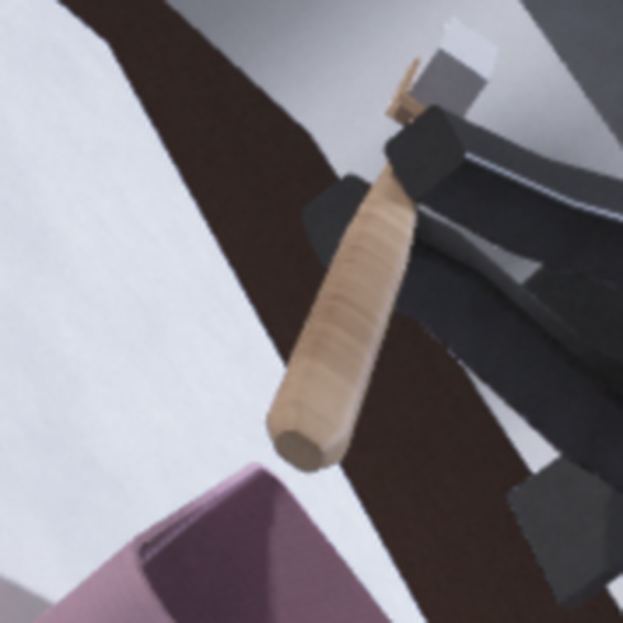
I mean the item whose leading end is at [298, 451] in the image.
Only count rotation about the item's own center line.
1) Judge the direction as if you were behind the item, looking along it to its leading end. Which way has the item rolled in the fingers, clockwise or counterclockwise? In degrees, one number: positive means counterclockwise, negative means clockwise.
-15
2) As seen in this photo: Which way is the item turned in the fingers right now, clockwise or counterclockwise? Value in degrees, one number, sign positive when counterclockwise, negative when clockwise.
+15
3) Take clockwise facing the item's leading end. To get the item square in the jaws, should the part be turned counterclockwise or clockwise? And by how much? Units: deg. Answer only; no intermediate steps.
15° clockwise
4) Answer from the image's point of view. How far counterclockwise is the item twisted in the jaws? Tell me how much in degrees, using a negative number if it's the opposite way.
+15
